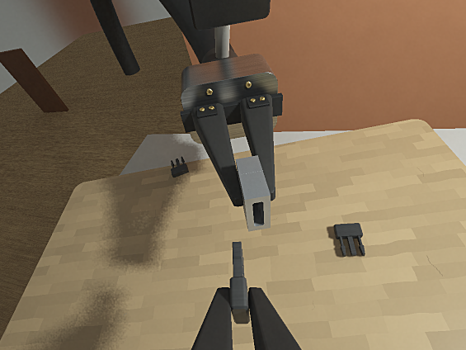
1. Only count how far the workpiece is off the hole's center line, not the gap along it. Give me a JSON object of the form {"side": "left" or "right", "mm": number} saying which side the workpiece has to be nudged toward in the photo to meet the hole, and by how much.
{"side": "right", "mm": 15.7}
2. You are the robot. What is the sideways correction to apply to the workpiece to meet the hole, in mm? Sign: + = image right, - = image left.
+15.7 mm
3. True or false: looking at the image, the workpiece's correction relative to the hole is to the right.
True
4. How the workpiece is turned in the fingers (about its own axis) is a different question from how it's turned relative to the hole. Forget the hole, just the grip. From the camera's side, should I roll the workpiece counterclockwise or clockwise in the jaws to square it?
clockwise
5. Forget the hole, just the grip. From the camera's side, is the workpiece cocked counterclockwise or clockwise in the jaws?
counterclockwise
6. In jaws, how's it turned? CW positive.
-7°
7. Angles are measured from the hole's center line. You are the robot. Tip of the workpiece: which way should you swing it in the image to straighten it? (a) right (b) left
b
